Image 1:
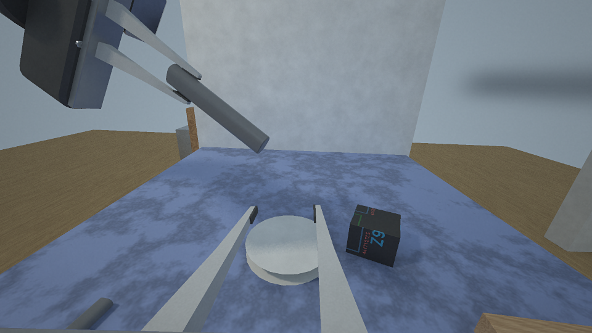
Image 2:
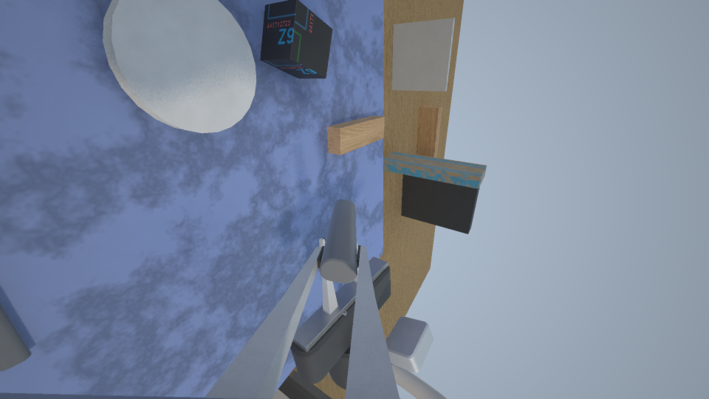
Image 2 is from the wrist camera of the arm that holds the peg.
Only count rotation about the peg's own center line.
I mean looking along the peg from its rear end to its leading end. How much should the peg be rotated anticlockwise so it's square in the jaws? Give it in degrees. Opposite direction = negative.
16
